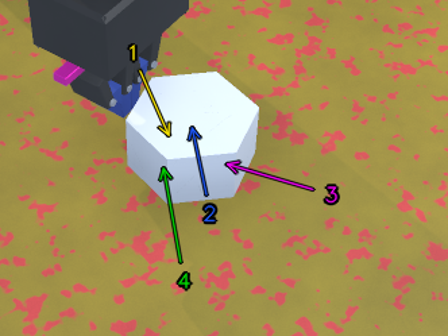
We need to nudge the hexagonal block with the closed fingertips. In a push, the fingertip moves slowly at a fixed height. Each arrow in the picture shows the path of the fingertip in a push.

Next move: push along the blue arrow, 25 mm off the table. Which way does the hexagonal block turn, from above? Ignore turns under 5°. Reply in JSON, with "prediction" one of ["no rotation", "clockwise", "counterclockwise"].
{"prediction": "no rotation"}
